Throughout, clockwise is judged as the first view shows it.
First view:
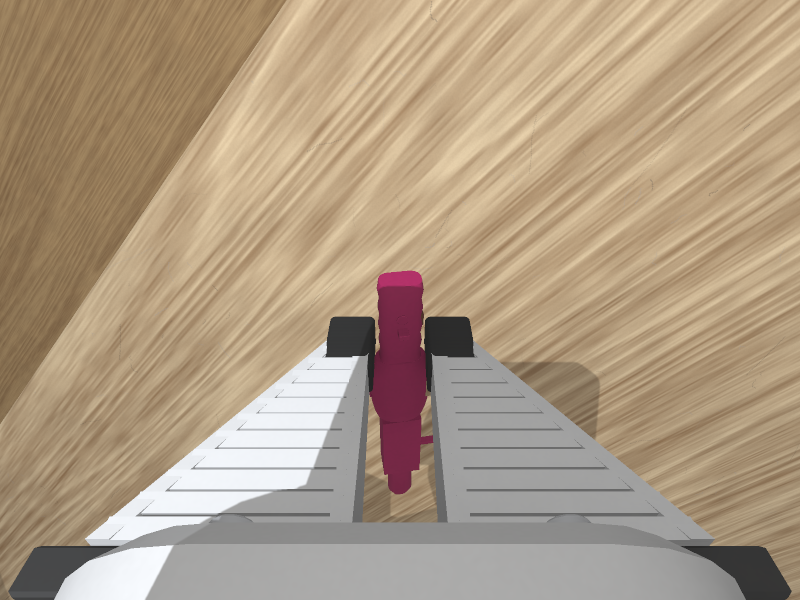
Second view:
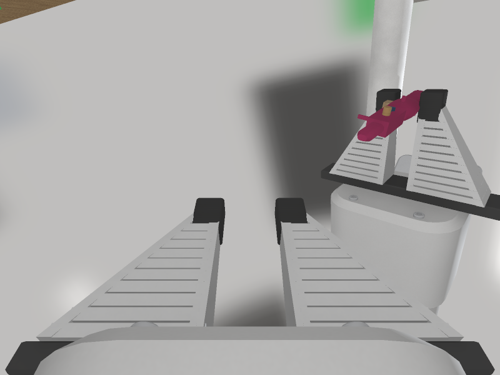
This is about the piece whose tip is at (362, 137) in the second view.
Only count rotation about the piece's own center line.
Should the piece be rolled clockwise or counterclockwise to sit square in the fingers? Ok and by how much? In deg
10° clockwise
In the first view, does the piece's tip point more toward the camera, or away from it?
Away
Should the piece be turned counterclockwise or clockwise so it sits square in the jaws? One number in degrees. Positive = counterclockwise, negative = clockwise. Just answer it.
-10
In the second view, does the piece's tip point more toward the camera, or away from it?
Toward
